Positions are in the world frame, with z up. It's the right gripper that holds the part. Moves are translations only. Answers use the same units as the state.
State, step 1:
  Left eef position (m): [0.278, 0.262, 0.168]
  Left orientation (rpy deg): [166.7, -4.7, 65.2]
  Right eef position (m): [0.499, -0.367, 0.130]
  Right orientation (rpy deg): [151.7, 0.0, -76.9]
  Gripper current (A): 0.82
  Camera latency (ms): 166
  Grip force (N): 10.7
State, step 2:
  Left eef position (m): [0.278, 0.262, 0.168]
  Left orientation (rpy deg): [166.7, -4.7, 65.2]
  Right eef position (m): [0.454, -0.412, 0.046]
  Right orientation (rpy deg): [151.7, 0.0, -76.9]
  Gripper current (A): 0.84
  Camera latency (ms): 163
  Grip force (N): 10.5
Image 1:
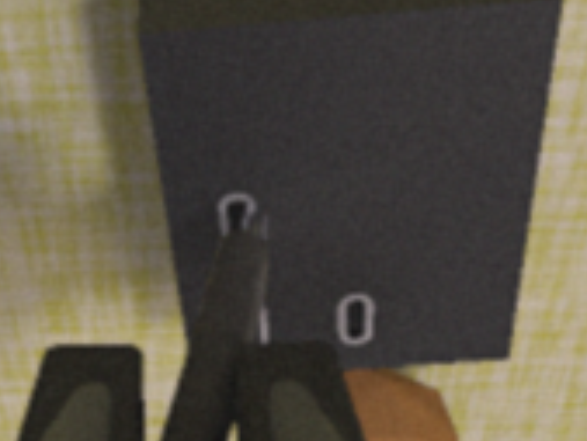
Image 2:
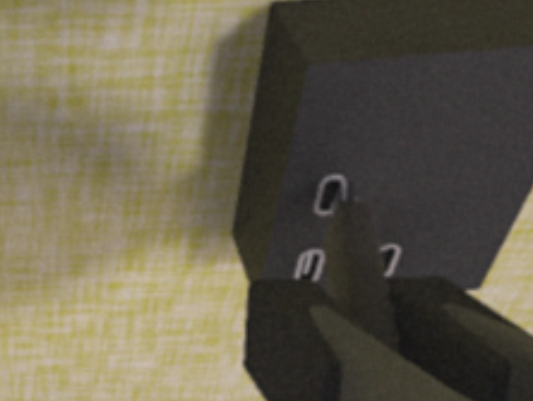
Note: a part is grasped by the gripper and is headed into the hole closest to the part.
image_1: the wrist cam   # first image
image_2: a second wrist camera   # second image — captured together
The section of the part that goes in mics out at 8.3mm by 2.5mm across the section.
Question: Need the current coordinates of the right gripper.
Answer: [0.454, -0.412, 0.046]
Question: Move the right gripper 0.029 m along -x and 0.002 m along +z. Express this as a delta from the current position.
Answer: [-0.029, 0.000, 0.002]
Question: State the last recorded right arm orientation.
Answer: [151.7, 0.0, -76.9]
